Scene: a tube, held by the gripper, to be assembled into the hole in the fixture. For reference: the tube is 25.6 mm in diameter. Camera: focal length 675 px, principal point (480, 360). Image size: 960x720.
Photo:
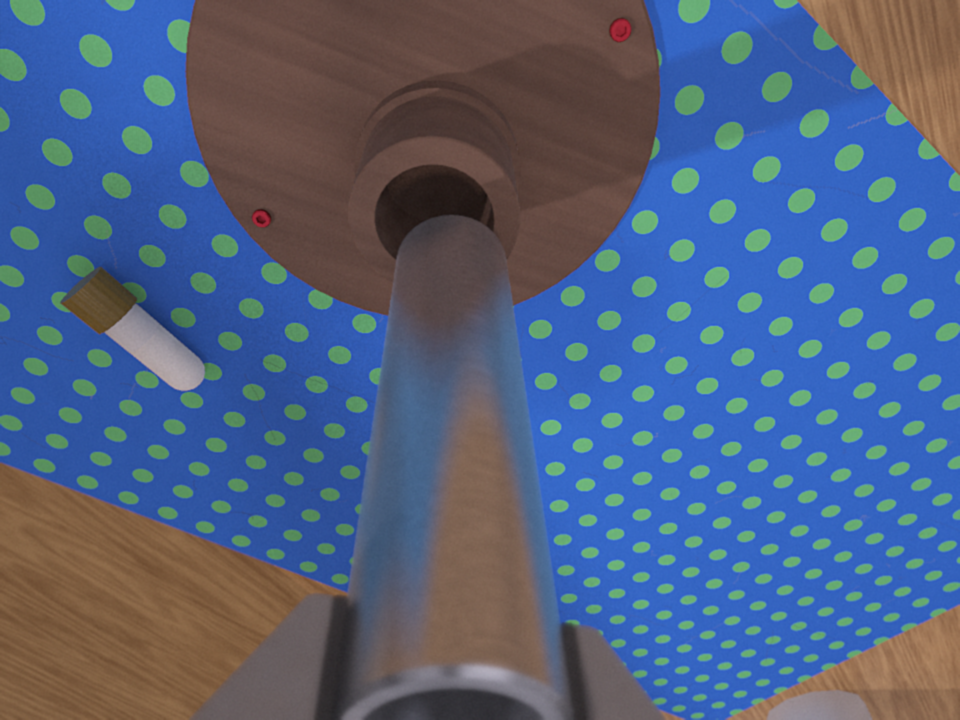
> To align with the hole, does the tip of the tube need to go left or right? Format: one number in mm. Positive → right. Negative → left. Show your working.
Tip at (451, 266), hole at (434, 222)
Gap along the axis ≈ 9.8 mm
Pushed straight in, it lands at (452, 246)
Its miss has a component of 18.5 px right
Scale that way ≈ 4.15 px/mm
Offset = 18.5 / 4.15 = 4.5 mm
Answer: -4.5
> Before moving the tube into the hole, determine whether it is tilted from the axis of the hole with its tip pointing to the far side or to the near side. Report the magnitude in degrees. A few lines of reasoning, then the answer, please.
Tip at (451, 266)
50 mm back along its center line: (451, 401)
If it were straight, that would be at (448, 412)
The difference has a component of 11.1 px to the near side
At about 4.29 px/mm, that's 11.1 / 4.29 = 2.6 mm
Its tail end leans asin(2.6 / 50) = 3° that way, so its tip points to the far side
Answer: far side, 3°
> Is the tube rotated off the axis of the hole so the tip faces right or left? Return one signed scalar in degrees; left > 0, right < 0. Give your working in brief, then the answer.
Tip at (451, 266)
50 mm back along its center line: (451, 401)
If it were straight, that would be at (448, 412)
The difference has a component of 2.4 px right
At about 5.77 px/mm, that's 2.4 / 5.77 = 0.4 mm
Its tail end leans asin(0.4 / 50) = 0° that way
Answer: 0
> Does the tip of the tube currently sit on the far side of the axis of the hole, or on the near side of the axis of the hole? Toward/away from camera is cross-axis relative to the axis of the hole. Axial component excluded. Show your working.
Tip at (451, 266), hole at (434, 222)
Gap along the axis ≈ 9.8 mm
Pushed straight in, it lands at (452, 246)
Its miss has a component of 23.3 px to the far side
Scale that way ≈ 3.74 px/mm
Offset = 23.3 / 3.74 = 6.2 mm
Answer: far side
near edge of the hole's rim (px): (436, 164)
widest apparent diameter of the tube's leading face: 110 px
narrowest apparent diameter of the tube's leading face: 98 px
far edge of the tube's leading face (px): (449, 313)
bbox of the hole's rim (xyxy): [374, 164, 494, 273]
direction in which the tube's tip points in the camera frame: [-0.03, -0.58, 0.82]
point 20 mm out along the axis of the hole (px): (431, 264)
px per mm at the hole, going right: 4.2
